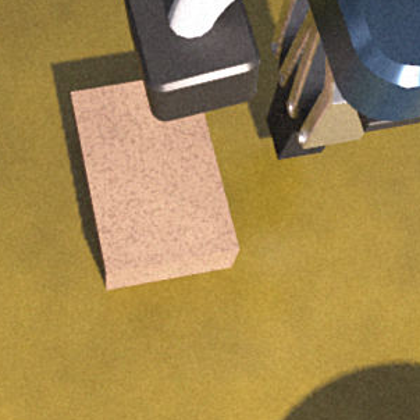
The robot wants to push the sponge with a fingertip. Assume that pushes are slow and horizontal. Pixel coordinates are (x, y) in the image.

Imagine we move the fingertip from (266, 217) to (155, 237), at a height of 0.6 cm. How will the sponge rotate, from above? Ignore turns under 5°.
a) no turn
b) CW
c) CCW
b
